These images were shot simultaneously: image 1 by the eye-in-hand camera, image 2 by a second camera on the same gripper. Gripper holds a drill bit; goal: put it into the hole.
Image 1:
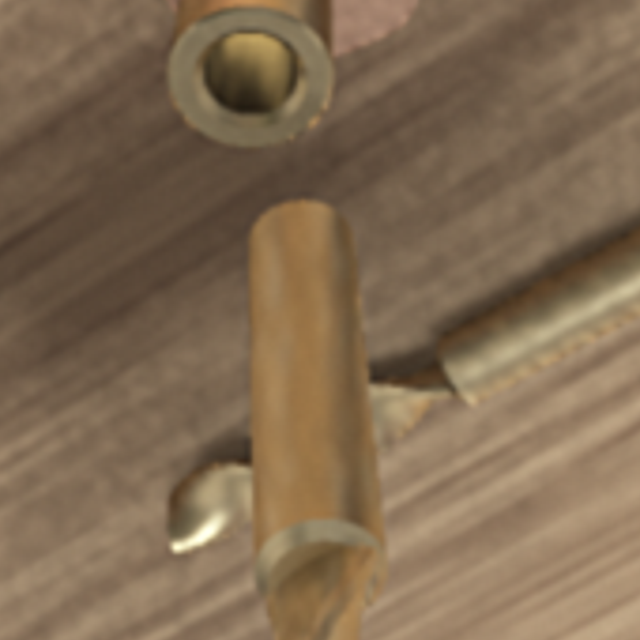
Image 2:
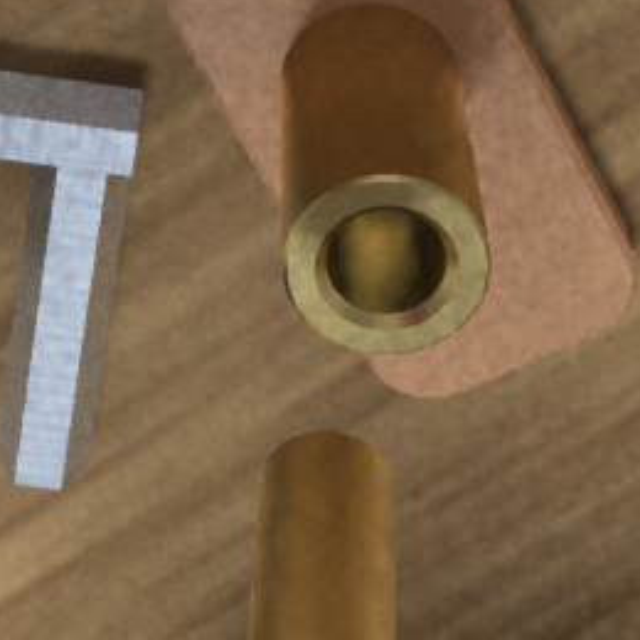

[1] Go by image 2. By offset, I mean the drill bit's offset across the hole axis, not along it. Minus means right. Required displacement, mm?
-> -5.6 mm
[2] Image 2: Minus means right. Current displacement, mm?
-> 5.6 mm
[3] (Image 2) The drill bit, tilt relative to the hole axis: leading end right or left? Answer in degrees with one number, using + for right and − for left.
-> 3
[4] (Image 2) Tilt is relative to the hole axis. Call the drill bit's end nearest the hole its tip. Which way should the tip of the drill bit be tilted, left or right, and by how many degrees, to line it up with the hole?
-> Left, 3 degrees
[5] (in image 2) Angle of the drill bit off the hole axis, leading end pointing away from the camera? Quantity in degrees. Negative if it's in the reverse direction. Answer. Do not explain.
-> 0
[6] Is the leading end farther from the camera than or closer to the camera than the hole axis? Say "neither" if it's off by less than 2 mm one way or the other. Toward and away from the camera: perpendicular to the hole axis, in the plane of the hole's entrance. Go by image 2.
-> neither
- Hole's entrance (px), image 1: (250, 79)
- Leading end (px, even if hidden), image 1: (301, 238)
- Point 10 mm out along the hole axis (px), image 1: (246, 138)
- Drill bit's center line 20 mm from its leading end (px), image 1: (311, 404)
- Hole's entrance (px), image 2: (387, 268)
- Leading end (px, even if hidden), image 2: (327, 478)
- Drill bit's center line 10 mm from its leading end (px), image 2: (323, 576)
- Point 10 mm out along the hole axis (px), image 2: (394, 342)
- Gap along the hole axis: 25.5 mm
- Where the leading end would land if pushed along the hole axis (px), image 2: (318, 273)
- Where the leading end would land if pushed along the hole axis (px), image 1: (304, 76)
